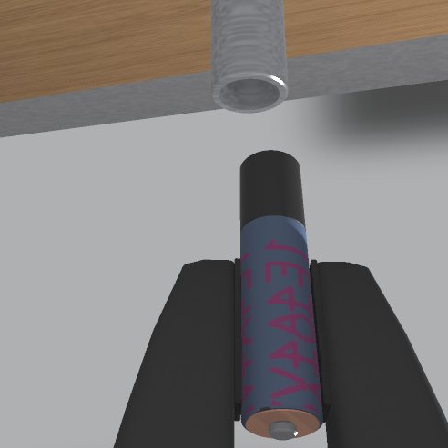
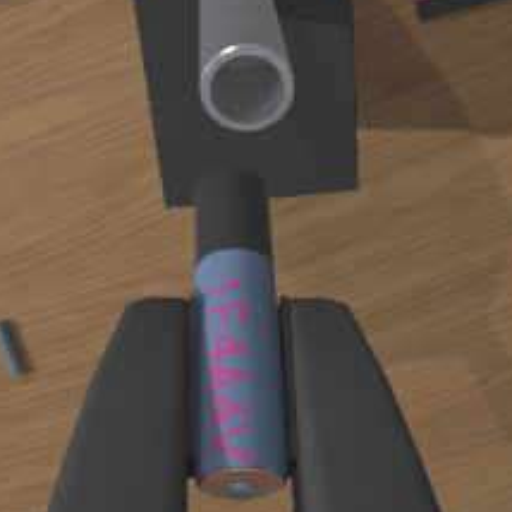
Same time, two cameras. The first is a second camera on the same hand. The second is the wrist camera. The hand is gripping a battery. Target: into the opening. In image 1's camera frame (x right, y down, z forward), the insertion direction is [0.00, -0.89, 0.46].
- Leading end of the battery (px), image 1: (269, 169)
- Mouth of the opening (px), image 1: (249, 95)
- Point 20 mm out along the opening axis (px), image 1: (251, 188)
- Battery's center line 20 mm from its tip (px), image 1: (274, 266)
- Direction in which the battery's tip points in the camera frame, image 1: [0.02, -0.72, 0.70]
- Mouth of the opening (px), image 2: (247, 89)
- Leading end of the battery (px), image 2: (231, 191)
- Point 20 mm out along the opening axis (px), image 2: (255, 150)
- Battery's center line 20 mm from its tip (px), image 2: (236, 309)
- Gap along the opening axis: 19.4 mm
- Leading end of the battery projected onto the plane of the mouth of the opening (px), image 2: (227, 129)
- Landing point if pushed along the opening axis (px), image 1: (266, 75)

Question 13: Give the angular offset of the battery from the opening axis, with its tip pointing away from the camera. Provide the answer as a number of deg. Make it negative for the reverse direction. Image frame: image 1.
17.0

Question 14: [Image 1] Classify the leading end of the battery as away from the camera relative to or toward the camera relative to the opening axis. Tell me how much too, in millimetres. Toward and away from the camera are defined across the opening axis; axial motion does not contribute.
Toward, 7.0 mm

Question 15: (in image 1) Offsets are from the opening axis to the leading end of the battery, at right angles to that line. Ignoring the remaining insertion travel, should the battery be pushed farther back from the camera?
Yes.

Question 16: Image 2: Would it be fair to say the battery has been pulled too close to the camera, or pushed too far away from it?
pushed

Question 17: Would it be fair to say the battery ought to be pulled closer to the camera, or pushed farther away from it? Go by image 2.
pulled
